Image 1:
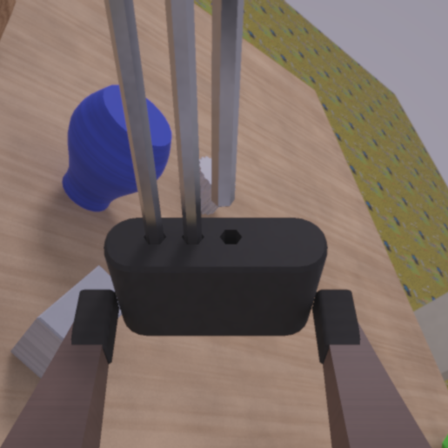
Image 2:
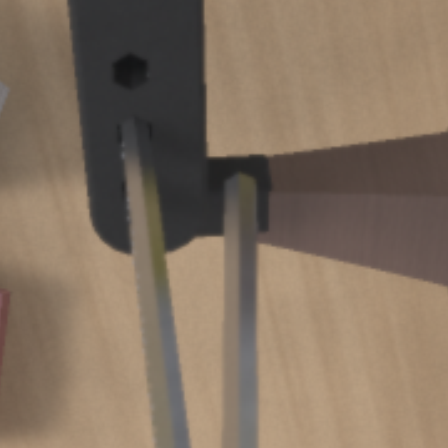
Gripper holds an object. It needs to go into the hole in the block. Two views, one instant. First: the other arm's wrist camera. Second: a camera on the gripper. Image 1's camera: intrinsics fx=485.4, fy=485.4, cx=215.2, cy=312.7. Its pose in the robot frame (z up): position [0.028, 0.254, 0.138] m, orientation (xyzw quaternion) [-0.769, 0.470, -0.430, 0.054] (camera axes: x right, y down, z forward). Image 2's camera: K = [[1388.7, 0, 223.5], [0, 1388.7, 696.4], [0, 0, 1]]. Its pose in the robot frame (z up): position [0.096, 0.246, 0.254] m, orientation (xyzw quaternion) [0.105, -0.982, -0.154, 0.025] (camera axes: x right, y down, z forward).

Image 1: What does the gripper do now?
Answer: Swing the object's back end 6.7° closer to the camera, pivoting on its tip. Turn it 5.3° clockwise, as seen from its back end. Move the object 2 mm right and 10 mm farther from the camera. Then push it straight in.
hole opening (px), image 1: (230, 236)
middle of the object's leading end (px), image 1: (222, 201)
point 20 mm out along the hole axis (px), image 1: (234, 154)
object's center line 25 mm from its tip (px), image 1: (227, 23)
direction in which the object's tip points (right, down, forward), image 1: [-0.01, 0.64, 0.77]
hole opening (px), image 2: (130, 72)
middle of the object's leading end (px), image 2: (240, 186)
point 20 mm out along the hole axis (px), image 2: (144, 183)
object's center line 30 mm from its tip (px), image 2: (240, 386)
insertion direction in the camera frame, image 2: [-0.11, -0.82, 0.56]
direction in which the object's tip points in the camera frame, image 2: [0.01, -0.82, 0.57]
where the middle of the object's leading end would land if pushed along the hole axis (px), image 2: (221, 81)
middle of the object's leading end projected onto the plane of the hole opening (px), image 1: (221, 276)
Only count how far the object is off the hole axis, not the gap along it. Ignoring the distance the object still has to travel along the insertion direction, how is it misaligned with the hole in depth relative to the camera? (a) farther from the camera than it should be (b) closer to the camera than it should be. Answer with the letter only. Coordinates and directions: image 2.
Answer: a
